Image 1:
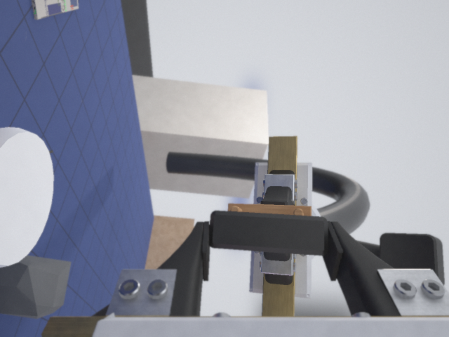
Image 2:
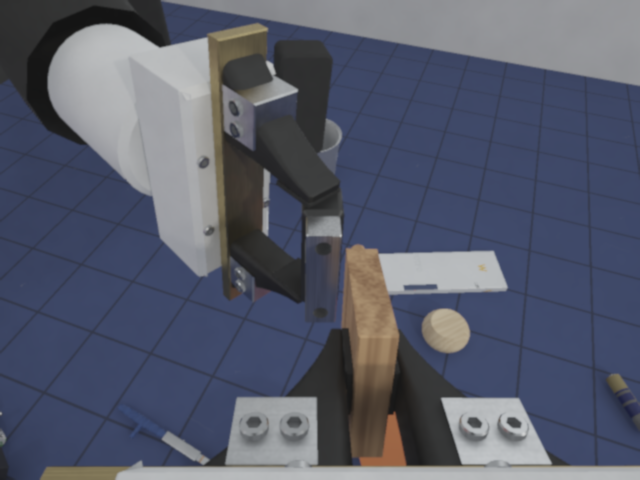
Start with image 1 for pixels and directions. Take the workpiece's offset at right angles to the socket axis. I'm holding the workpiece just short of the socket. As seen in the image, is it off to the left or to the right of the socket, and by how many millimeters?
To the right, 1 mm

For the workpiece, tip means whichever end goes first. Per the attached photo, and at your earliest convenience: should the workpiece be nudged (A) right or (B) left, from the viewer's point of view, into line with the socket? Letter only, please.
B

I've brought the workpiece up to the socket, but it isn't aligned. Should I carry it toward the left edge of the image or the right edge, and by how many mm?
The left edge, 1 mm

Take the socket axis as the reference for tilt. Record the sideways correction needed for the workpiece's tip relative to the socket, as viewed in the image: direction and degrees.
Right, 10.2°

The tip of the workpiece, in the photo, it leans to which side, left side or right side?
left

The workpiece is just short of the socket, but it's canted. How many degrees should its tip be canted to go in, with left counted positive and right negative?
-10.2°

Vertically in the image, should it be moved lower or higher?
Lower
